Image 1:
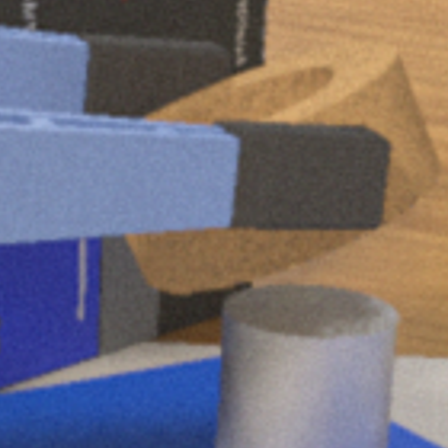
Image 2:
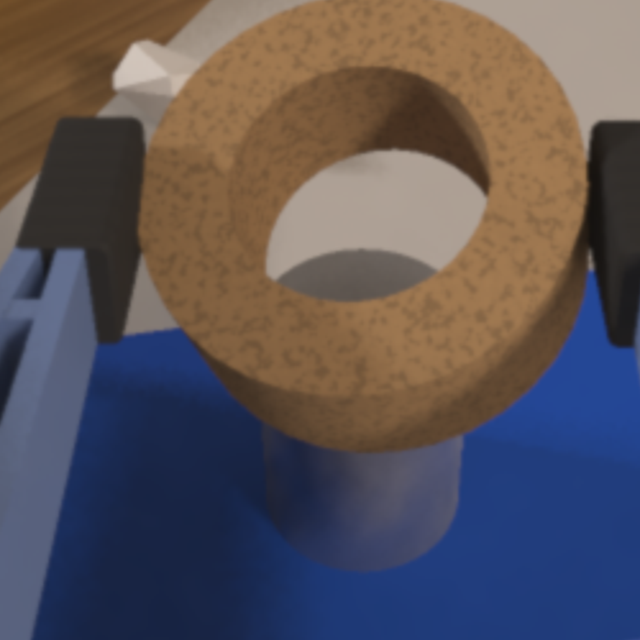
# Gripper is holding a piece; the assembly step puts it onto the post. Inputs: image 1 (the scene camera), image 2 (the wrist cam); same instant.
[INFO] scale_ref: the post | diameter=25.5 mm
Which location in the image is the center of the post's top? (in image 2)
(363, 320)

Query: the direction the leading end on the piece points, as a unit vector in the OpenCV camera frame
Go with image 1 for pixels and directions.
[0.31, 0.87, 0.38]

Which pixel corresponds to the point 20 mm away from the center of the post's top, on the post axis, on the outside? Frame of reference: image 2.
(363, 189)

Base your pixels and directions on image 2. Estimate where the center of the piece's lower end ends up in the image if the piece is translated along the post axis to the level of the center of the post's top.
(381, 347)

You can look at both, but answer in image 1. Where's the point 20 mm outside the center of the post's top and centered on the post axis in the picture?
(319, 178)

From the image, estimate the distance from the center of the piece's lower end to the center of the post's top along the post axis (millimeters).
14.5

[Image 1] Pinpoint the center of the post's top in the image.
(311, 310)

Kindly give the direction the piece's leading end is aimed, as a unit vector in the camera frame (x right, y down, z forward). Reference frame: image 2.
[0.15, 0.47, 0.87]

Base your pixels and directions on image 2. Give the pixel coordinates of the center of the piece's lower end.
(383, 254)

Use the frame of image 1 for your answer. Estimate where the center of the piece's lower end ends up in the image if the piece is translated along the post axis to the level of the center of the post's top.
(288, 317)

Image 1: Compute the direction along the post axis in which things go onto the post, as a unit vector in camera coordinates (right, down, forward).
[-0.11, 0.94, 0.32]

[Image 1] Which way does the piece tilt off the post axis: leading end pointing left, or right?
Right

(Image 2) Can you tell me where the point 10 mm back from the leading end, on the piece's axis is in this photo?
(369, 214)

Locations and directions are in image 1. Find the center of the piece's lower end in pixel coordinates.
(294, 220)

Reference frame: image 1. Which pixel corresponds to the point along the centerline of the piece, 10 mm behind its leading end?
(267, 156)

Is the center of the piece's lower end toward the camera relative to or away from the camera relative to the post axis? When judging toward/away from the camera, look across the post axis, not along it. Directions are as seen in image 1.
Toward

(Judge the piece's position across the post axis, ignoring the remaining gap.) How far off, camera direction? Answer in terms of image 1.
3.9 mm too close to the camera.
